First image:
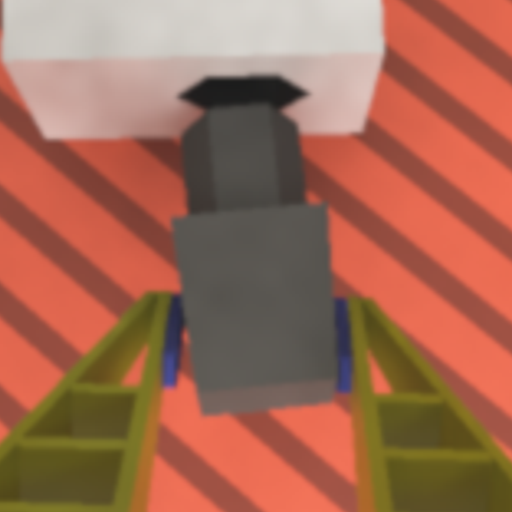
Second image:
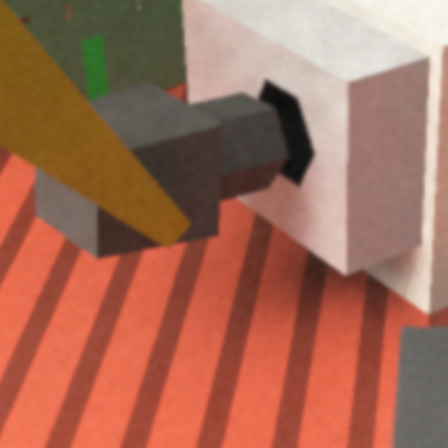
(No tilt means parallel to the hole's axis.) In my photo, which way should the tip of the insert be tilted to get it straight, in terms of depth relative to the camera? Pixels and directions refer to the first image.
Toward the camera
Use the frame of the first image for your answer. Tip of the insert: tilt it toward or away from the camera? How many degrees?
Toward, 6°
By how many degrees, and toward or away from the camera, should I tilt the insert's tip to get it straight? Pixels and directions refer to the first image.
6 degrees, toward the camera.
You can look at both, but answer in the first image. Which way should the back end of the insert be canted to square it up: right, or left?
It should be canted left.
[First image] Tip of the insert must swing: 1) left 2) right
2
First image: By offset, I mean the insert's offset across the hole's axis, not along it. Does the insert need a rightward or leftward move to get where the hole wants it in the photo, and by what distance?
Rightward, 0.6 mm
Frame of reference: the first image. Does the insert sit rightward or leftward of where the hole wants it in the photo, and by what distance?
Leftward, 0.6 mm
